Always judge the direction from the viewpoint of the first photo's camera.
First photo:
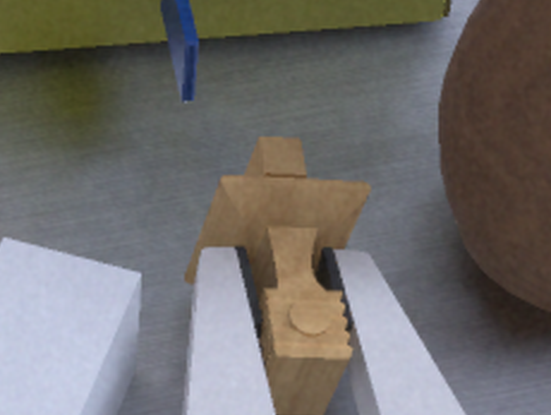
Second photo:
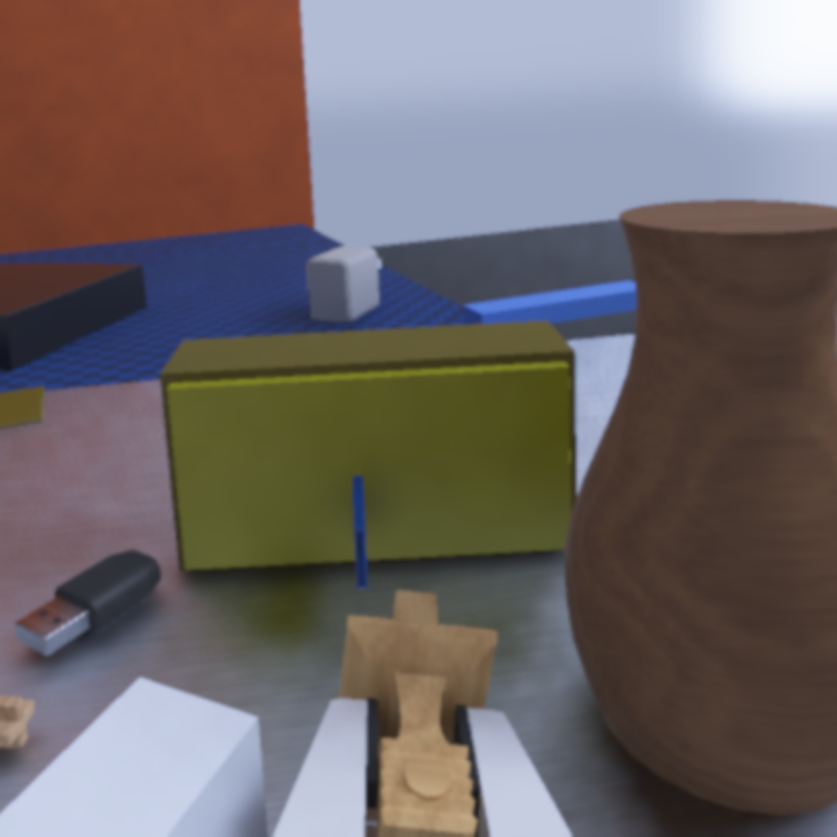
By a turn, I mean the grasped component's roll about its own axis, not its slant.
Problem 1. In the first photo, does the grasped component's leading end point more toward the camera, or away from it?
away
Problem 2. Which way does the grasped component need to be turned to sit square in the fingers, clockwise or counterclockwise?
counterclockwise
